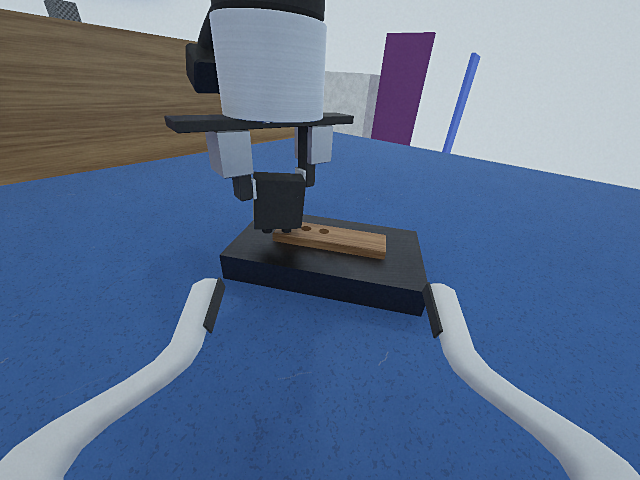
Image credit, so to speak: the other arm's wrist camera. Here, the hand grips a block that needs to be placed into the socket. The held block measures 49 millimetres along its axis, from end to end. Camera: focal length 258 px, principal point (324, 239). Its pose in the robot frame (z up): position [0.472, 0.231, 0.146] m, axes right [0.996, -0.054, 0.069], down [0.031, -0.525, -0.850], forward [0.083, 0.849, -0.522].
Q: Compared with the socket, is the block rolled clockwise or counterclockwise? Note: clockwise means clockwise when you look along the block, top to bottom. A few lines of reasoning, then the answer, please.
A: Across its bottom, its midline runs from (262, 231) to (291, 230)
Matched to the socket, that would run from (263, 228) to (290, 234)
So it's rolled about 27° counterclockwise
Answer: Counterclockwise
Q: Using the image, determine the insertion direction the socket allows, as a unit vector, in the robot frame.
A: [0.00, 0.00, -1.00]
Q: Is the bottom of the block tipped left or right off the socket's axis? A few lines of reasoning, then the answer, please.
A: Bottom at (276, 231)
30 mm back along its center line: (278, 198)
If it were straight, that would be at (275, 198)
The difference has a component of 2.5 px right
At about 1.27 px/mm, that's 2.5 / 1.27 = 2.0 mm
Its top leans asin(2.0 / 30) = 4° that way, so its bottom points left
Answer: Left
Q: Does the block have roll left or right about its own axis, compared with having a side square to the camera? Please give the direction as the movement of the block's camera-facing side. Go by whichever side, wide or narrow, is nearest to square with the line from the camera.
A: Right
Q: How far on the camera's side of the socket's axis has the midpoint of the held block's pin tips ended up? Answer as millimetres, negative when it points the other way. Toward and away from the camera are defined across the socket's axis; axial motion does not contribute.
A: +6.1
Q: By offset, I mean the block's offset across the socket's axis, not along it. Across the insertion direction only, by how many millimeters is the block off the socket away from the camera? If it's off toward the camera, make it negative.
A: -6.1 mm
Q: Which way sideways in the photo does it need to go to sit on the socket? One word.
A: right
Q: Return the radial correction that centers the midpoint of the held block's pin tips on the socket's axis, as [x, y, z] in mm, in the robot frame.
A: [33.0, 7.1, 0.0]
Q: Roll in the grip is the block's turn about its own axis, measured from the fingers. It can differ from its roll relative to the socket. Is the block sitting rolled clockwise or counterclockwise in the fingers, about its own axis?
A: Clockwise
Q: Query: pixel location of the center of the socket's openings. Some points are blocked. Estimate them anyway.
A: (314, 229)
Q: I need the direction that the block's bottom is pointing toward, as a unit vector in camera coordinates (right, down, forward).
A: [-0.14, 0.84, 0.53]
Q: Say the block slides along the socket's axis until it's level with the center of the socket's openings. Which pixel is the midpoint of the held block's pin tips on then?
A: (276, 232)
